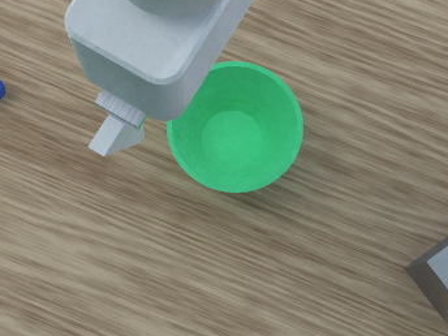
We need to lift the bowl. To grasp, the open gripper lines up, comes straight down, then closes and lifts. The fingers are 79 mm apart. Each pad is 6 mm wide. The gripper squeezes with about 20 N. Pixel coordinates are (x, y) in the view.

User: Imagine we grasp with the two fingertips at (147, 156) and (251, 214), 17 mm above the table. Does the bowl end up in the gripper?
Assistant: No.
